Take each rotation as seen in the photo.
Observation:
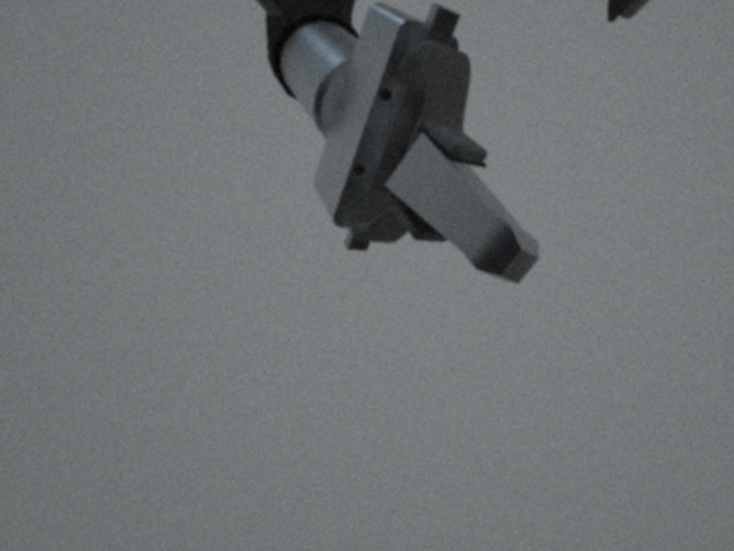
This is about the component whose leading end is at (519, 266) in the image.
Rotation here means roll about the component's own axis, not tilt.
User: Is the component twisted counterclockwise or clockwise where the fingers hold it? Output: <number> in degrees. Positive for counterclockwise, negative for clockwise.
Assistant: -16.6
